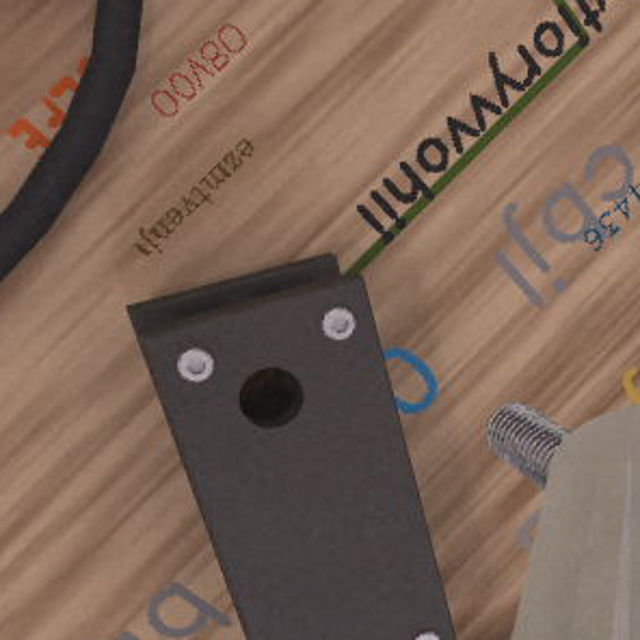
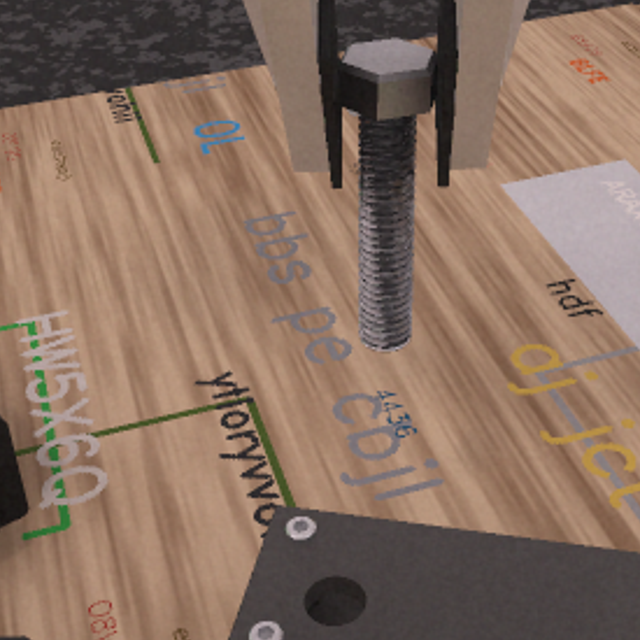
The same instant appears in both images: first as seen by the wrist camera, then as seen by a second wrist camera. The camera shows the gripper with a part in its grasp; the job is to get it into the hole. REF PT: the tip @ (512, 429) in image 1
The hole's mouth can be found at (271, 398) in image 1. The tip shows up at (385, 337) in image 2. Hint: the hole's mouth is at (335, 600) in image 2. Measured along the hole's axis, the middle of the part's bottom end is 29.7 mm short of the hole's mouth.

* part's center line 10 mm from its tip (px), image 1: (546, 453)
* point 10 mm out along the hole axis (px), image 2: (332, 553)
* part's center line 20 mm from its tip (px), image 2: (386, 221)
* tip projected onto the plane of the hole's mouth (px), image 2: (388, 482)
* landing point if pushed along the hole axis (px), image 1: (437, 368)
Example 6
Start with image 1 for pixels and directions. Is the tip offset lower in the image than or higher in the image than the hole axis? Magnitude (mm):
0.6 mm higher
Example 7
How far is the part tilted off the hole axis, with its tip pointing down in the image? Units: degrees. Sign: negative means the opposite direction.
-1
